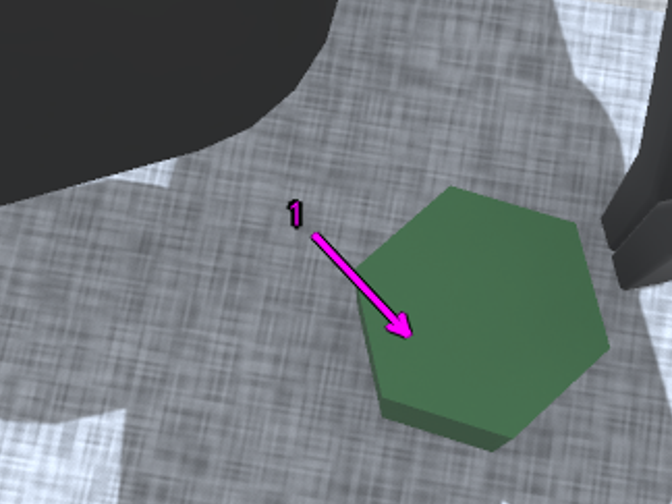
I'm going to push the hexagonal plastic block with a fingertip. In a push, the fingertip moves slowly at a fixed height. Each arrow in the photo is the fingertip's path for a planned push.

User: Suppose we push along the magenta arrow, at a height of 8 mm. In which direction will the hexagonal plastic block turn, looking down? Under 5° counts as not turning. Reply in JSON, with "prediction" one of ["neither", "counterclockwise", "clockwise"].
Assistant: {"prediction": "counterclockwise"}
